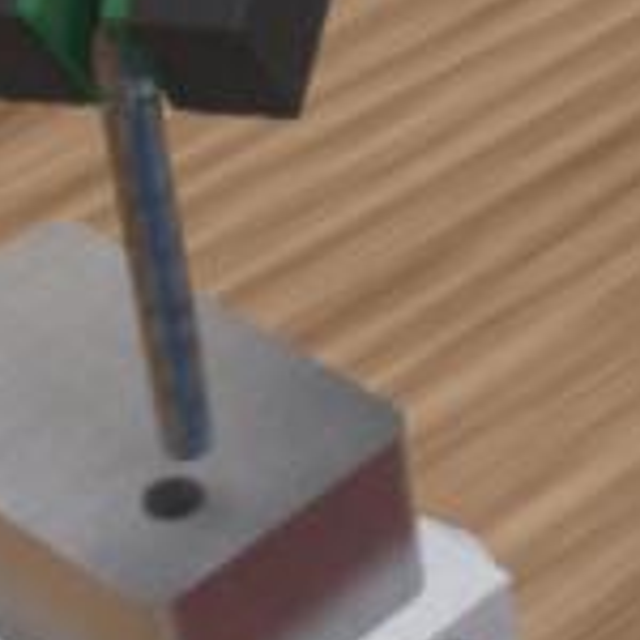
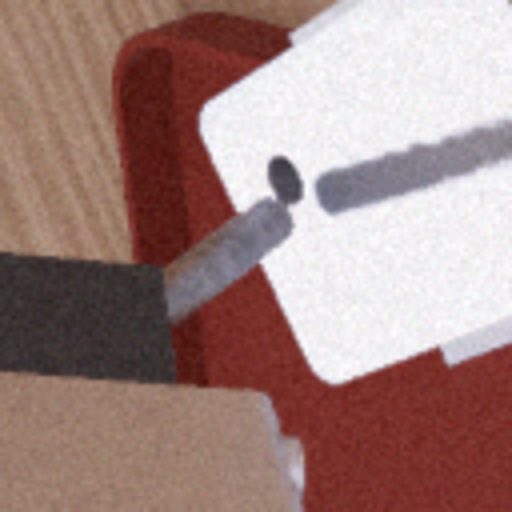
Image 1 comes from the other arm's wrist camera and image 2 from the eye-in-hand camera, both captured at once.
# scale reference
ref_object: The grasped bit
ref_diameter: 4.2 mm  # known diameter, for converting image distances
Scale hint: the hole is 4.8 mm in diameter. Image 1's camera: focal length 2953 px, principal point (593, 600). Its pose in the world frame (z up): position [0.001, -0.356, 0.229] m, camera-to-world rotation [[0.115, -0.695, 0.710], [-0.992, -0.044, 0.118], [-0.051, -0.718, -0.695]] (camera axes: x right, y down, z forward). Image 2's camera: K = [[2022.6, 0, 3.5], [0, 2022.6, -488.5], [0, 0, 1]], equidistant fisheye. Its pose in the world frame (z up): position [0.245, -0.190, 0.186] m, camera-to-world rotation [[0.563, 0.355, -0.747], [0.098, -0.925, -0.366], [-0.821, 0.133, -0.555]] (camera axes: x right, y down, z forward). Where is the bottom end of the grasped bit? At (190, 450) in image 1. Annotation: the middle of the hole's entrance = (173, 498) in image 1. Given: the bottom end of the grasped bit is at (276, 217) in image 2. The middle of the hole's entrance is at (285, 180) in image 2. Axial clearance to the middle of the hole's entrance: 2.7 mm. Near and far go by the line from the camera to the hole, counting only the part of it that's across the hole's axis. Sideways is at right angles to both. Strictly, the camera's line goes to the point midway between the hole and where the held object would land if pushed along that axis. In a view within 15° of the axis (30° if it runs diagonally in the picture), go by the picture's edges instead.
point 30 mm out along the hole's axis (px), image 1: (105, 163)
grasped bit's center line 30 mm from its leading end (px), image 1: (122, 58)
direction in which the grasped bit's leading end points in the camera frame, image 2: [0.64, -0.15, 0.75]
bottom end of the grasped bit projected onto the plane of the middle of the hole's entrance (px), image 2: (300, 206)
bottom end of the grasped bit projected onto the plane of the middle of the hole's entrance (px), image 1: (195, 478)
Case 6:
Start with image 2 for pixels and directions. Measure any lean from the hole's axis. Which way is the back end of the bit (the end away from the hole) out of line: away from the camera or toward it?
Toward it
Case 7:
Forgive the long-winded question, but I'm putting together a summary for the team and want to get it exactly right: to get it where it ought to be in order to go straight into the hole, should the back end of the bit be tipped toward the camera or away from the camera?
Away
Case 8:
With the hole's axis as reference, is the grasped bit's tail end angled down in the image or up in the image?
down
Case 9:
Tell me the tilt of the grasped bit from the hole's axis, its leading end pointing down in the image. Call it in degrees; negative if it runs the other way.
-9
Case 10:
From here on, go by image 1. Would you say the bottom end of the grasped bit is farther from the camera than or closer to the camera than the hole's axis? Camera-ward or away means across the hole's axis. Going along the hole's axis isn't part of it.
farther
